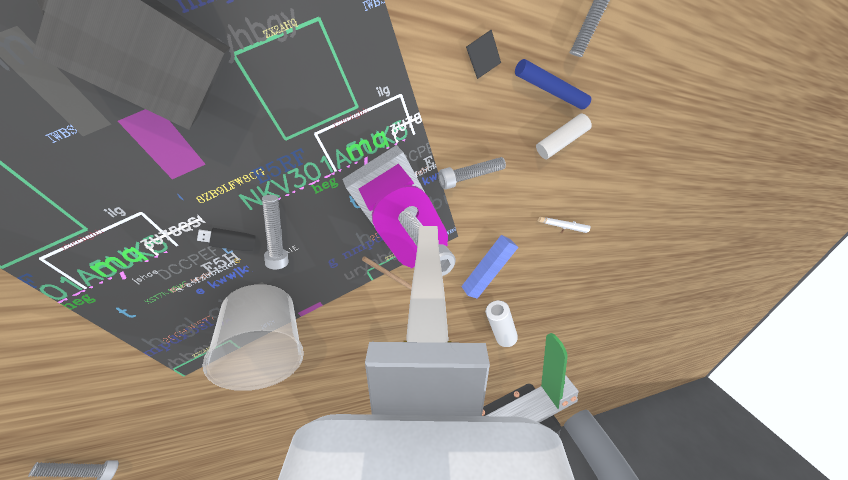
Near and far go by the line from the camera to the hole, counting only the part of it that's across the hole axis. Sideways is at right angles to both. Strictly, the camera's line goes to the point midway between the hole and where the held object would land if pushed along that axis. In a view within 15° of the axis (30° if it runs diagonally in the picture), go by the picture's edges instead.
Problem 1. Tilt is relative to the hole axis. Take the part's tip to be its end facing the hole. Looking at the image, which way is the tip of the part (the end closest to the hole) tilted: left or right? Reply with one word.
left
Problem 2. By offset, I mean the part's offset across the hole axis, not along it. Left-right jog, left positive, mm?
-4 mm
